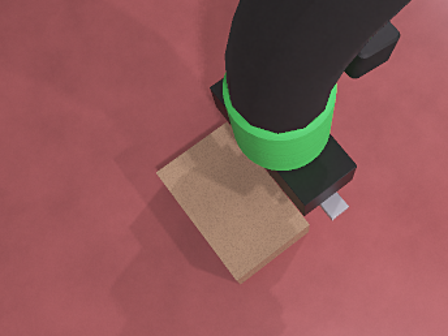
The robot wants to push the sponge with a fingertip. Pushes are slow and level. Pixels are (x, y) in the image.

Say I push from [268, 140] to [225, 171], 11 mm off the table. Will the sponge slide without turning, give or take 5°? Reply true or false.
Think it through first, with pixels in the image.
In the image, it goes mostly left.
The center of mass is at [233, 202].
The push's line passes above the center of mass.
Pushing left, above the center of mass, turns it counterclockwise.
Answer: false
